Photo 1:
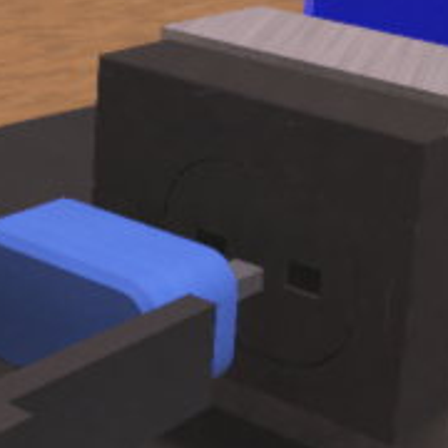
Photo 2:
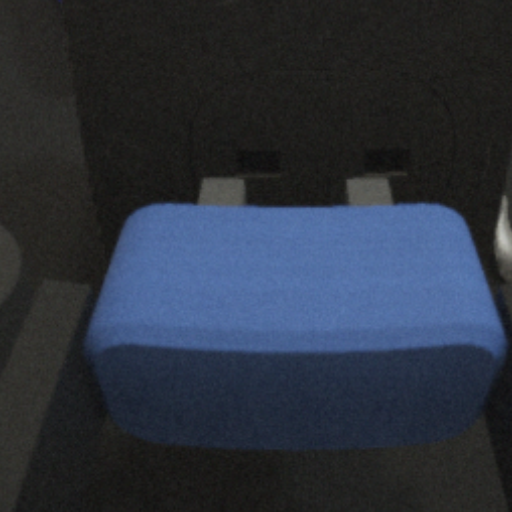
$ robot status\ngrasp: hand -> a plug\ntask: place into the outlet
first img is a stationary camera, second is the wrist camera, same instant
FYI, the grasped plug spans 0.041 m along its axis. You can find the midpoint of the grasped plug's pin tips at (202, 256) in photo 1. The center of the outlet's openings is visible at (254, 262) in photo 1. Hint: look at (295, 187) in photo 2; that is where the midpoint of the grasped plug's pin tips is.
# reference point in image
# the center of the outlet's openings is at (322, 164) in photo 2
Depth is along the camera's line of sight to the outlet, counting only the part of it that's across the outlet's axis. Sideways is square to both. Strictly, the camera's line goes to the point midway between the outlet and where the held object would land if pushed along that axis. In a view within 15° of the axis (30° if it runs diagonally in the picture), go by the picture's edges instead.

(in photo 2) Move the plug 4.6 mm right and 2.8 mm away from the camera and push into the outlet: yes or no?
Yes. It's already straight, so go ahead.

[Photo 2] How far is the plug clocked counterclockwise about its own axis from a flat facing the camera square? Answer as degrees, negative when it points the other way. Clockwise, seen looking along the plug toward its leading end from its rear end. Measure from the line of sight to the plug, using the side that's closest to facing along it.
0
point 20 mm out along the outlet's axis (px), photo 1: (188, 291)
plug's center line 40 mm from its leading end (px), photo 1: (51, 320)
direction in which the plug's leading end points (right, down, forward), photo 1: [0.61, -0.17, 0.78]
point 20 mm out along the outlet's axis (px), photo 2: (327, 240)
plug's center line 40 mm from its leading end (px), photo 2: (295, 400)
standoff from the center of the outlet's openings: 10.2 mm
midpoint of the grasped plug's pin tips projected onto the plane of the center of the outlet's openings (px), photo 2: (295, 151)
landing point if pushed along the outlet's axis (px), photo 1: (235, 242)
